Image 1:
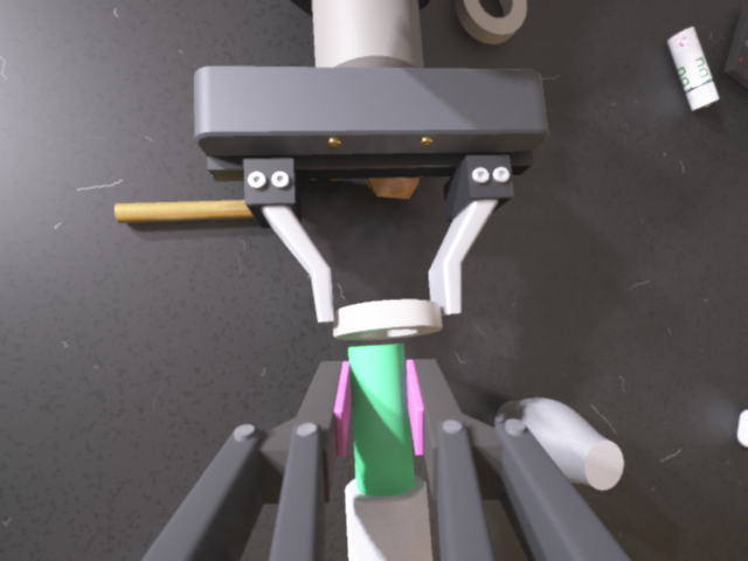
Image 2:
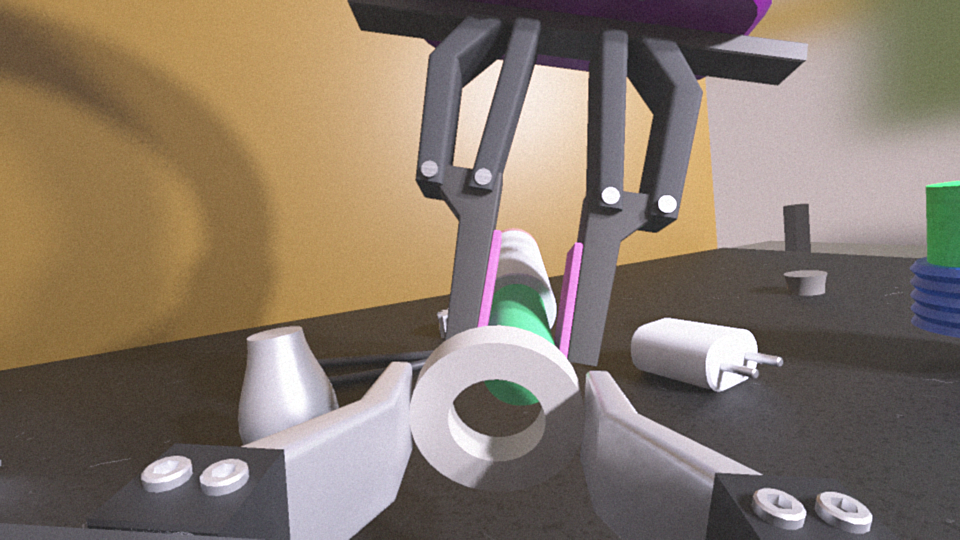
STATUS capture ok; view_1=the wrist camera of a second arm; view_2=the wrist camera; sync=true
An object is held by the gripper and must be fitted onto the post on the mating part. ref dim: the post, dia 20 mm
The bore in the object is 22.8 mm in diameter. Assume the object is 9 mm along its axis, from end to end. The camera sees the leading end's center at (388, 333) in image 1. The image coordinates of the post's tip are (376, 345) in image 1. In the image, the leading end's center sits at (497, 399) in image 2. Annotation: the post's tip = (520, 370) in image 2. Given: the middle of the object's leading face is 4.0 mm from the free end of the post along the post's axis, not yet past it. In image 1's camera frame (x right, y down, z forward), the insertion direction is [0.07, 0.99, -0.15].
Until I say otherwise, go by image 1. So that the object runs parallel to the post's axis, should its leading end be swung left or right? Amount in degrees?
left, 1 degree
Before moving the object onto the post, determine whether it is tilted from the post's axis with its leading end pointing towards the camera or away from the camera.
towards
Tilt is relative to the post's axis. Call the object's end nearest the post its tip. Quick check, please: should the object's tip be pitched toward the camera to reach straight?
No
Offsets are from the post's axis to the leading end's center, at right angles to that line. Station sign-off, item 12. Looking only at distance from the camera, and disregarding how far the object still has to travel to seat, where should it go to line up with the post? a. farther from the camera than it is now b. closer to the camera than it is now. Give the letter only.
b
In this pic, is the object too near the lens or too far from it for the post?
Too far
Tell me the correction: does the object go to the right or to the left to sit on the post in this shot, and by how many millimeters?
To the left, 5 millimeters
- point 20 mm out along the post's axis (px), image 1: (372, 291)
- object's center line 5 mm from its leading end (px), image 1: (387, 320)
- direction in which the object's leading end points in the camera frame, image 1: [0.08, 0.97, -0.24]
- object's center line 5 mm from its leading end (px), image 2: (496, 411)
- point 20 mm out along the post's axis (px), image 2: (523, 411)
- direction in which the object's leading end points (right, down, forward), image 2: [0.06, -0.32, 0.94]
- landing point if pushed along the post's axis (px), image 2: (497, 391)
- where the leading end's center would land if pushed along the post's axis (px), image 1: (389, 344)
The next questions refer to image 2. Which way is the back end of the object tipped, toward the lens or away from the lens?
Away from the lens
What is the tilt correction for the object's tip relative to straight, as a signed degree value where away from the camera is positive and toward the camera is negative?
+5°
